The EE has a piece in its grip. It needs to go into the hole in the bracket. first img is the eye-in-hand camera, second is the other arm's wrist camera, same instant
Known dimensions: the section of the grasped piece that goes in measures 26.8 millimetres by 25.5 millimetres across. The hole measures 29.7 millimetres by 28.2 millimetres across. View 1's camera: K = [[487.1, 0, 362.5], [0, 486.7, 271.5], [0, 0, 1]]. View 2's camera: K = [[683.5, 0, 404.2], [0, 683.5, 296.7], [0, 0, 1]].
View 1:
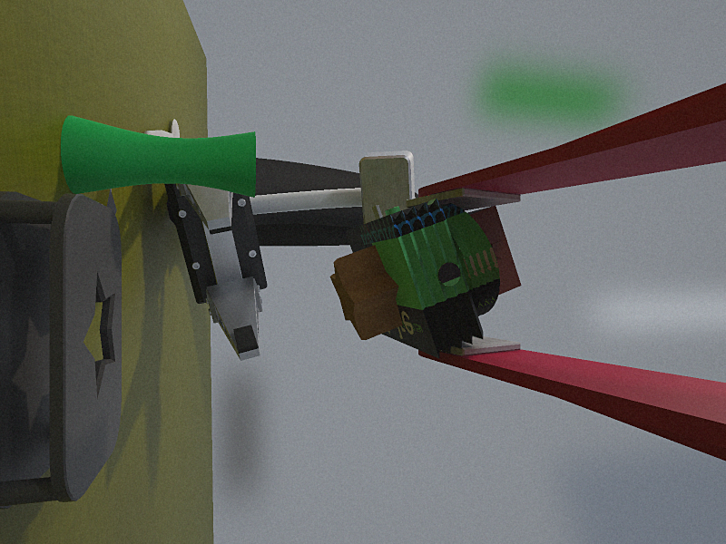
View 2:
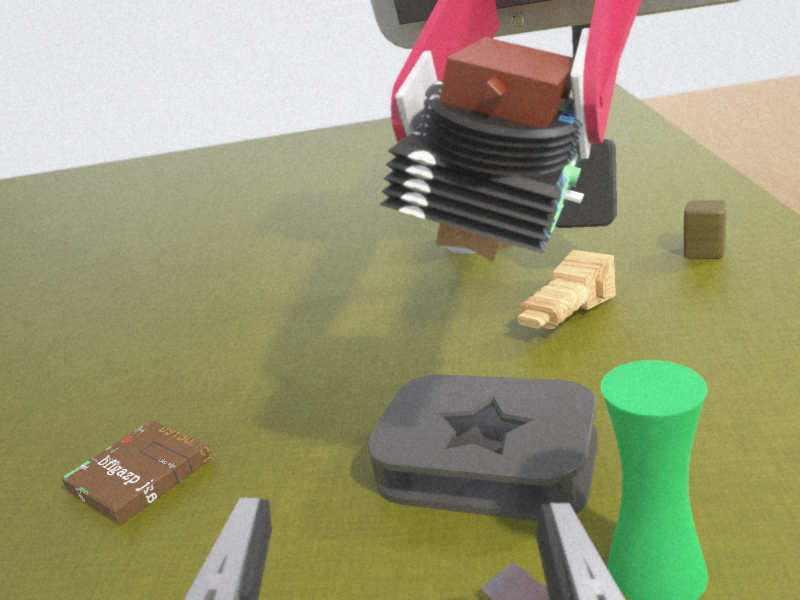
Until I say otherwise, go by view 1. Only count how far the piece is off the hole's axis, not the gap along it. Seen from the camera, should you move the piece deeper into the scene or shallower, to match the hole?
Shallower
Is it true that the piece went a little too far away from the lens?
Yes
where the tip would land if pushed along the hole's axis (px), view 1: (106, 304)
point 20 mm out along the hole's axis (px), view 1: (180, 330)
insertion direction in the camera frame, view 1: [-0.97, 0.00, -0.25]
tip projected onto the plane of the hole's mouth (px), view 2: (501, 434)
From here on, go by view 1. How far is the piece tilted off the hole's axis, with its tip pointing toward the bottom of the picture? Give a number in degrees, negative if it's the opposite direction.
19.8
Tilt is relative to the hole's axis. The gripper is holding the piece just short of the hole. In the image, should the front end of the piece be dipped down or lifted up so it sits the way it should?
up
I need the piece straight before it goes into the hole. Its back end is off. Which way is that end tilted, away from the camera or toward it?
Toward the camera.
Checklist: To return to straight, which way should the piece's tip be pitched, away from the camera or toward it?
The tip should be pitched 1.8° toward the camera.
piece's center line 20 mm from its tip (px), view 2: (490, 172)
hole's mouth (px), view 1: (102, 332)
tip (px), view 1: (344, 300)
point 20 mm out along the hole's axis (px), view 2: (473, 374)
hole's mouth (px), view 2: (481, 425)
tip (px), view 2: (474, 238)
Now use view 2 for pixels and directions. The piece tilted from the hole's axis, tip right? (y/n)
no
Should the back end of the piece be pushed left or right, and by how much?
Left, 18.9°
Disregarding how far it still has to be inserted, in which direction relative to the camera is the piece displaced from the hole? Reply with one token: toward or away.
toward
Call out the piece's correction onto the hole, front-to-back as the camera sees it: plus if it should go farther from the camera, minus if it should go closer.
+6.1 mm
